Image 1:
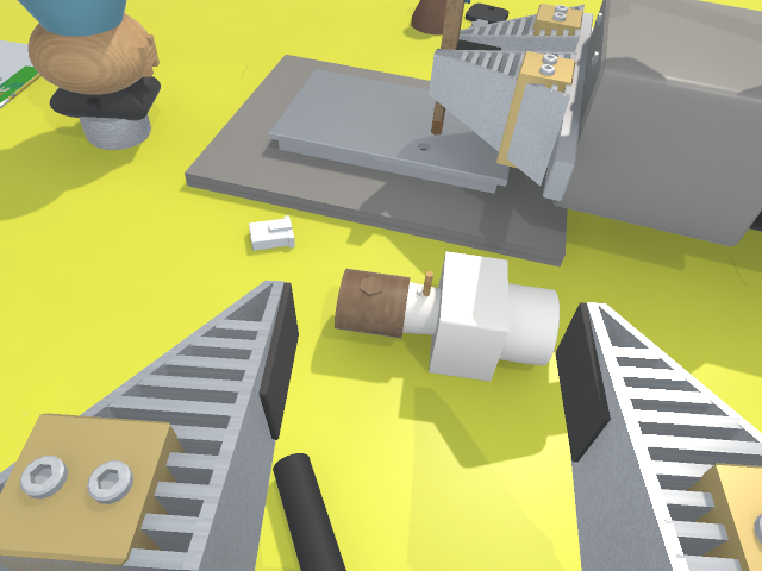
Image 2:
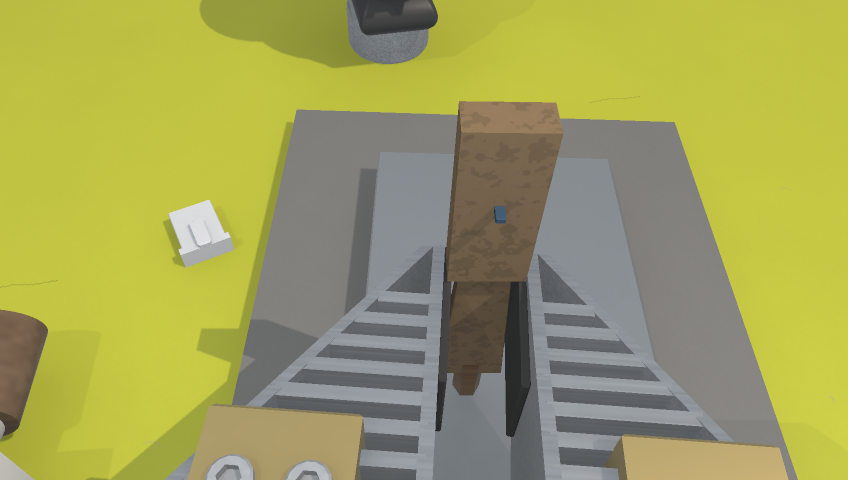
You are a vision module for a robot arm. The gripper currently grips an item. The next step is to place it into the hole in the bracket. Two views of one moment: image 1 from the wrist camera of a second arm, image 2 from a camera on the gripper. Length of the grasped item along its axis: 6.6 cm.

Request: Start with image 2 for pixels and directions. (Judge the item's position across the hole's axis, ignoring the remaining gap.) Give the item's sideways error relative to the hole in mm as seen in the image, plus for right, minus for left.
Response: +9.1 mm

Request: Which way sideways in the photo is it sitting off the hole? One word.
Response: right

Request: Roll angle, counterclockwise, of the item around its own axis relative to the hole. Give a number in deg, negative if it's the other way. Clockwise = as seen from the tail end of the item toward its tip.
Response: 2

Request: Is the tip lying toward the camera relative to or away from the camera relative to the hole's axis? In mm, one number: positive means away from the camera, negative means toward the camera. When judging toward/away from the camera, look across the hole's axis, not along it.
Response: -2.5

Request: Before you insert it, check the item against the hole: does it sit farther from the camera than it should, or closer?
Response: Closer
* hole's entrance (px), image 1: (424, 146)
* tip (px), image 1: (436, 132)
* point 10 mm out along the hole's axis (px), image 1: (426, 125)
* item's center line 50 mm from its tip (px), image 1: (454, 10)
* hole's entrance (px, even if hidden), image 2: (419, 374)
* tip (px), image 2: (465, 386)
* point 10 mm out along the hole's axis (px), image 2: (421, 349)
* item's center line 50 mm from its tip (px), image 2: (494, 212)
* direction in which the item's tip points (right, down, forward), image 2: [-0.03, 0.64, 0.77]
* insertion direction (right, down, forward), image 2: [-0.03, 0.64, 0.77]
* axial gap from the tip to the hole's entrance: 2.2 mm
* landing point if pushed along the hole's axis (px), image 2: (464, 391)
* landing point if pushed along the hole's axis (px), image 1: (435, 137)
